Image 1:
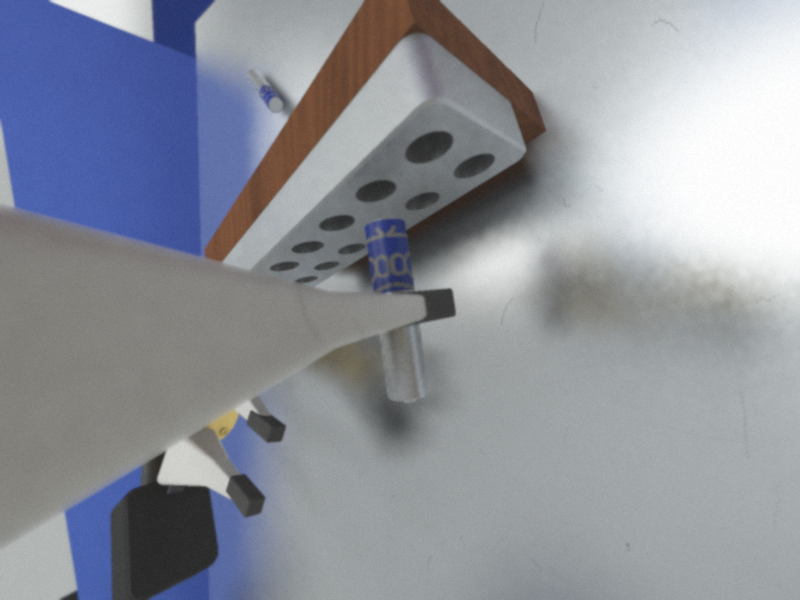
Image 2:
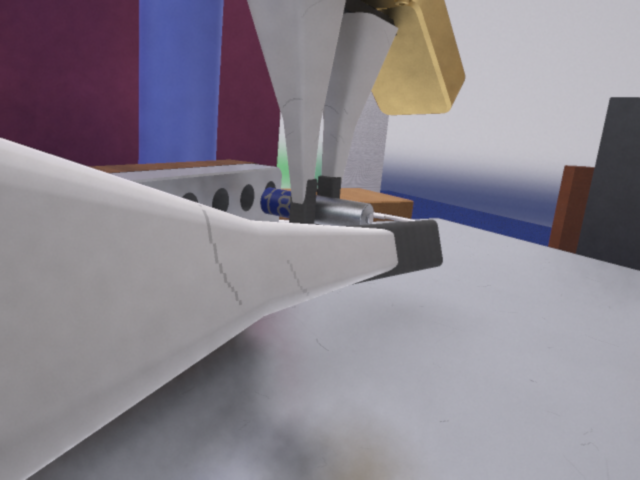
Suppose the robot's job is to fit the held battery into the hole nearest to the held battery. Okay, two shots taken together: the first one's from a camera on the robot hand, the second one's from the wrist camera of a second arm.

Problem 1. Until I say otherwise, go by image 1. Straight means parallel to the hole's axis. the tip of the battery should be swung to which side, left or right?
left

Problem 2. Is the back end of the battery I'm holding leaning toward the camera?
No.
